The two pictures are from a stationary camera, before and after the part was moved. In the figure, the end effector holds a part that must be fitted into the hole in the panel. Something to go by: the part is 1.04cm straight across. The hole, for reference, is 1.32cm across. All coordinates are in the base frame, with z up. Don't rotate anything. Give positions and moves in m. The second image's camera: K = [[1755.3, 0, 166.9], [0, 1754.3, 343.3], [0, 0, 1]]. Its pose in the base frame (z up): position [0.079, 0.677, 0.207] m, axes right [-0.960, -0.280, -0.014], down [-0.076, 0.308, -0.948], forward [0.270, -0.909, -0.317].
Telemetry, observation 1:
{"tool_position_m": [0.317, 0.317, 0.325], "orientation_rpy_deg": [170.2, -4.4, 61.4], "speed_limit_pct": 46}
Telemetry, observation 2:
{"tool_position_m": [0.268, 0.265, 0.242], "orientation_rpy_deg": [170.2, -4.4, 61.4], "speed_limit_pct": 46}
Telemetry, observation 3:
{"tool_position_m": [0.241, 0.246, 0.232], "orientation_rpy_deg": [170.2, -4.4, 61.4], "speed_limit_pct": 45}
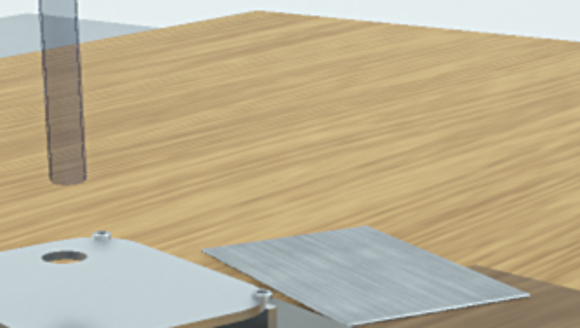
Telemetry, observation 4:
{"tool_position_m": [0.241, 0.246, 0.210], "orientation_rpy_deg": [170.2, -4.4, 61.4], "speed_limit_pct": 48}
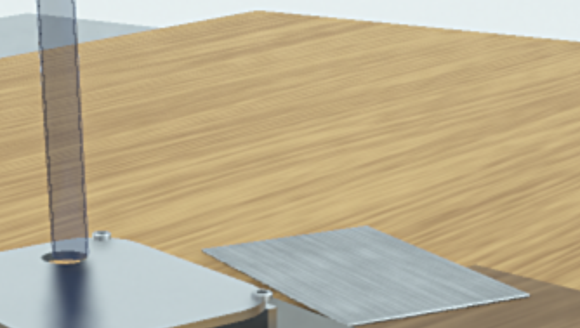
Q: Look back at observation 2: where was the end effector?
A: [0.268, 0.265, 0.242]
